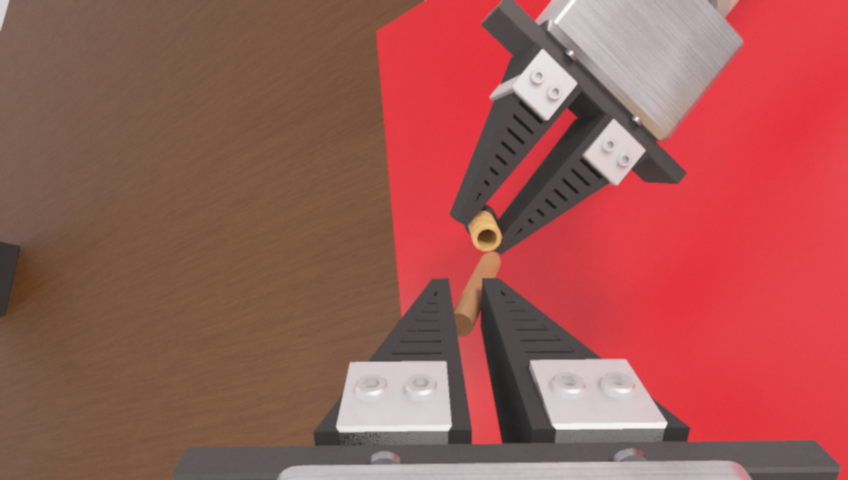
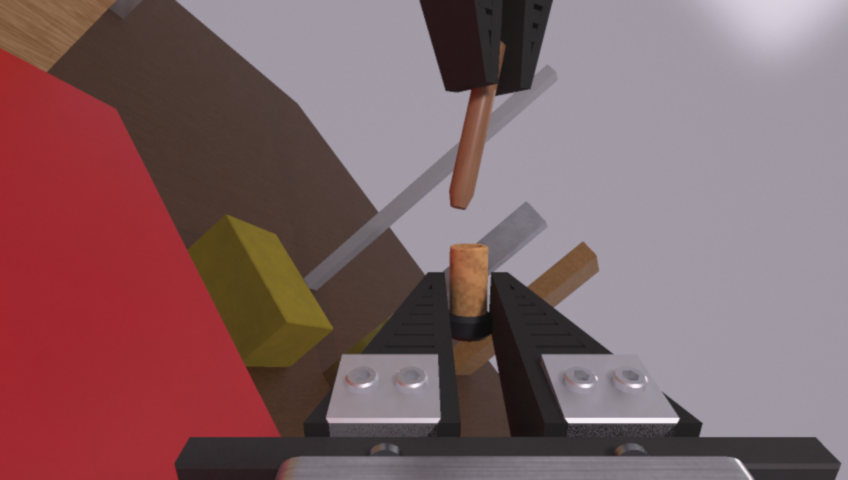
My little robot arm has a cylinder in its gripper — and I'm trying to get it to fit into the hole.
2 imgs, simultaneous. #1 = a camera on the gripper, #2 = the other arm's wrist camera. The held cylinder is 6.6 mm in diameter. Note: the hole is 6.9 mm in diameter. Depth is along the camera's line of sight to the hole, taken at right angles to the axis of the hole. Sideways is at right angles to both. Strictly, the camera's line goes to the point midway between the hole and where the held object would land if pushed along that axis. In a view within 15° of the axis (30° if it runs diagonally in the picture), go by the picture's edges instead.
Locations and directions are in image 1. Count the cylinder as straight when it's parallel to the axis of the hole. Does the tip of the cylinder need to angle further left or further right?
Further left
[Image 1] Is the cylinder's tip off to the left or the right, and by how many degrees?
The right, 17.3°
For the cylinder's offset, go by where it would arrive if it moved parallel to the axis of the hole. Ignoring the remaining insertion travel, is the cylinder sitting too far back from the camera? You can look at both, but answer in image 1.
Yes.
